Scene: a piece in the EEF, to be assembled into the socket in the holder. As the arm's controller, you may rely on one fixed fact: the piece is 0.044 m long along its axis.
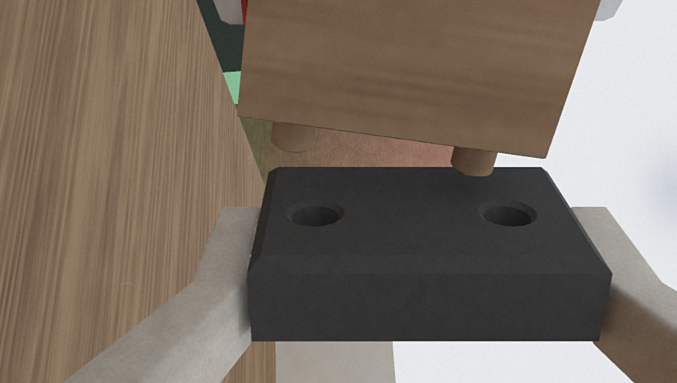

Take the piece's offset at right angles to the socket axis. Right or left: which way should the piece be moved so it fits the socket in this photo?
right
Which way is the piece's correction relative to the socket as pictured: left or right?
Right
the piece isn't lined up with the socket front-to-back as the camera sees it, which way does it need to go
forward, toward the camera
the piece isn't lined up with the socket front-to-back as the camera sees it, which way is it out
back, away from the camera
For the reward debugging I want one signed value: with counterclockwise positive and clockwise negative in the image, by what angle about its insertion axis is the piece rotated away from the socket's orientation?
2°
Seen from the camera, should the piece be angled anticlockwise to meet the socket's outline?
No
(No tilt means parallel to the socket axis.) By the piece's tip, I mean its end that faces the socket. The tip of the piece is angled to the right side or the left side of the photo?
It is angled to the left side.
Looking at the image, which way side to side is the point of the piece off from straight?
Left
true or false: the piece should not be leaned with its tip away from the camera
true
